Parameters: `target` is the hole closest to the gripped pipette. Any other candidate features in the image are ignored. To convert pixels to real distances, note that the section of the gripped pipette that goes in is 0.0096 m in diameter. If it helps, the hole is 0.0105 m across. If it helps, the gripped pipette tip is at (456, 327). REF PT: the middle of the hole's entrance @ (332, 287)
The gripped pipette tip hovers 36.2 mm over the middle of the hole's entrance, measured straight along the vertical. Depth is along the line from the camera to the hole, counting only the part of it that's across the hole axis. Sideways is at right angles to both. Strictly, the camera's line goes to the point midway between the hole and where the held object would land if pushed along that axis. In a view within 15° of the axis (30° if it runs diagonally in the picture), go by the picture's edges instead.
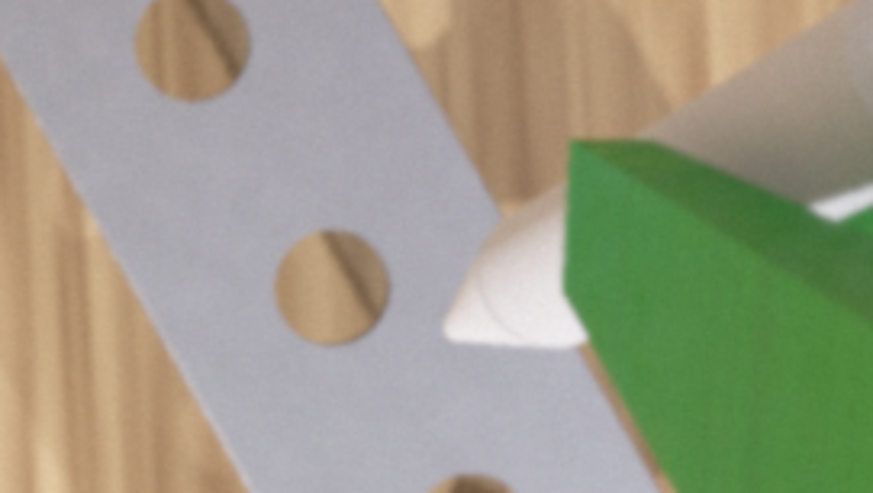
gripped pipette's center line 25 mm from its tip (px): (590, 253)
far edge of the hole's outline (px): (383, 316)
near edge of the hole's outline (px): (281, 259)
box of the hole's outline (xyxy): [274, 230, 390, 345]
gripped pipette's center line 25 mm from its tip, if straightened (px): (559, 383)
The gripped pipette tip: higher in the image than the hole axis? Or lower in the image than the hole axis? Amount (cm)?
0.2 cm higher
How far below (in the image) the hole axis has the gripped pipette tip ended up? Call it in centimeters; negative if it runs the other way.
-0.2
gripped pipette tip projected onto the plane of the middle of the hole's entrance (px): (343, 266)
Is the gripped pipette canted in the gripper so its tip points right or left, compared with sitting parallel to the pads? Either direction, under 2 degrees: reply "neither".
left
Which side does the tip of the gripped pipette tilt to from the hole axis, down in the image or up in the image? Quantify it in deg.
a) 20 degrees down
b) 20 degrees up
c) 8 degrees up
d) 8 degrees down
a
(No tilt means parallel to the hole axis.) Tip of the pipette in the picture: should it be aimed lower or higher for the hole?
higher
